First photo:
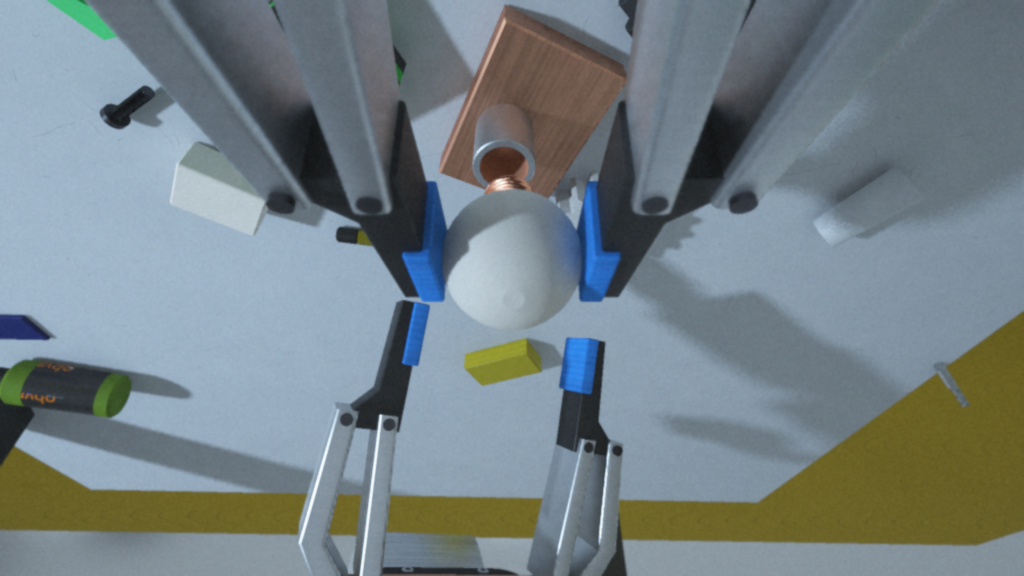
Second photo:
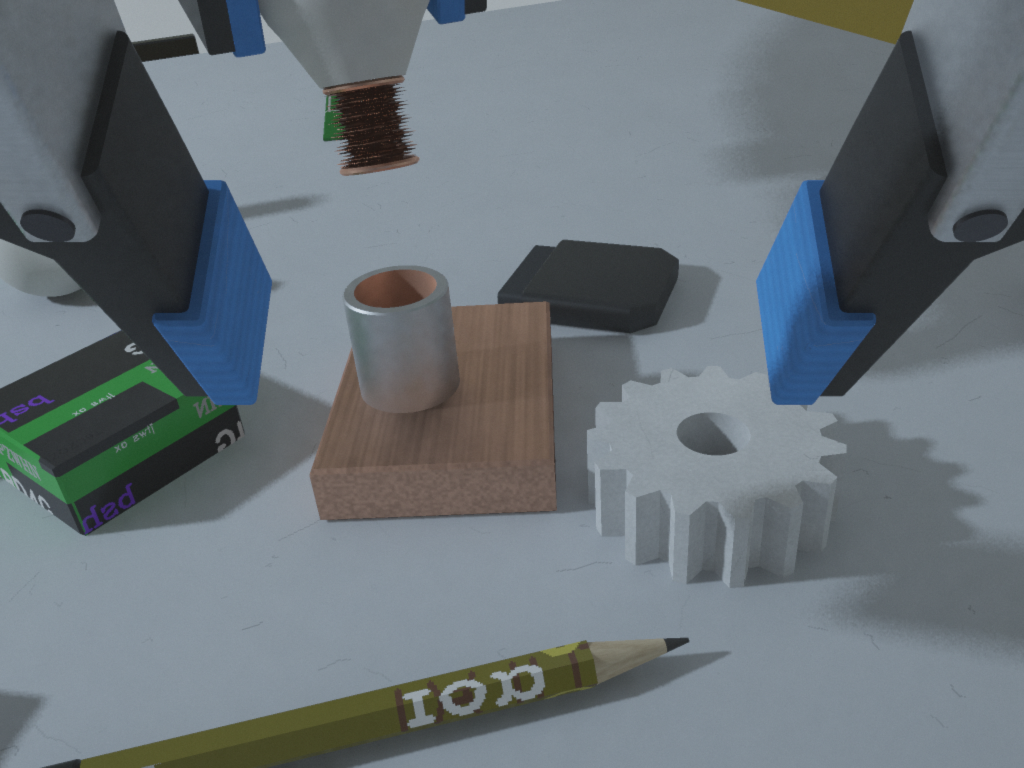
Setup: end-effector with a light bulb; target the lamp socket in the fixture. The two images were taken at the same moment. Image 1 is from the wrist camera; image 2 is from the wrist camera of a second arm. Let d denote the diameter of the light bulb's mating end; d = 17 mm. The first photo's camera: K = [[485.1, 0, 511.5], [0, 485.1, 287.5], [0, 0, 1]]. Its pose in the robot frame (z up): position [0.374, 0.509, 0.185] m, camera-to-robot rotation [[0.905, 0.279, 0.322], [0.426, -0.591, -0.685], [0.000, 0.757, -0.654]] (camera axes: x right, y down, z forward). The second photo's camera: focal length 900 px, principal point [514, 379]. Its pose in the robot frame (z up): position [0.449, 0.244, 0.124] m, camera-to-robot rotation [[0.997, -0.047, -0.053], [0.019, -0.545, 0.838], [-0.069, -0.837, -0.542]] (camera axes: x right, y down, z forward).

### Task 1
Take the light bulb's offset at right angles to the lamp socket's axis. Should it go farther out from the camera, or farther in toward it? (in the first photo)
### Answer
Farther out from the camera, 5.4 mm.

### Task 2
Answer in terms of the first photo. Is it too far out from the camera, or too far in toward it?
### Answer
Too far in toward the camera, 5.4 mm.

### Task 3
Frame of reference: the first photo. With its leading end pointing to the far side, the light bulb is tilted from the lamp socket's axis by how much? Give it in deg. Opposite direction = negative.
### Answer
15

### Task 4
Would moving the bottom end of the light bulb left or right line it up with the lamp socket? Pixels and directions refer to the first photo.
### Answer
left

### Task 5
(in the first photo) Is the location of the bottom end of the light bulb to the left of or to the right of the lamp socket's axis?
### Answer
right

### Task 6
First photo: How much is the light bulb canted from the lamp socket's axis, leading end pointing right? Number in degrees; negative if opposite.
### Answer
-1
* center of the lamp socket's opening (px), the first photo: [503, 168]
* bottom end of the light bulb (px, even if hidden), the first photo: [509, 199]
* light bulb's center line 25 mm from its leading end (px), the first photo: [511, 236]
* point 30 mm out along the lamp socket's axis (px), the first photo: [502, 224]
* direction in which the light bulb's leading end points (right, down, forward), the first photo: [-0.02, -0.56, 0.83]
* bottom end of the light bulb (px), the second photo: [380, 168]
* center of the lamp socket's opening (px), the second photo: [395, 287]
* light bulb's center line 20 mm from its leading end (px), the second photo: [359, 65]
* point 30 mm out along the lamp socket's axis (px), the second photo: [373, 150]
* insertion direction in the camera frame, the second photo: [0.07, 0.84, 0.54]
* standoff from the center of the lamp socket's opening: 0.0242 m
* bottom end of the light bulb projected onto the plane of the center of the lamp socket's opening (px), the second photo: [396, 275]
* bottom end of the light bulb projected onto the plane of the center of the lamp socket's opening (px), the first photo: [509, 155]

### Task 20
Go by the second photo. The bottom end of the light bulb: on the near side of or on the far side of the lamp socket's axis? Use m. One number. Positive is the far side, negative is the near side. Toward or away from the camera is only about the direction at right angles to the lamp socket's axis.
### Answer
0.0057

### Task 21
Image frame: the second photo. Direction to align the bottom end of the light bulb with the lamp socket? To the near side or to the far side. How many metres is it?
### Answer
near side, 0.0057 m
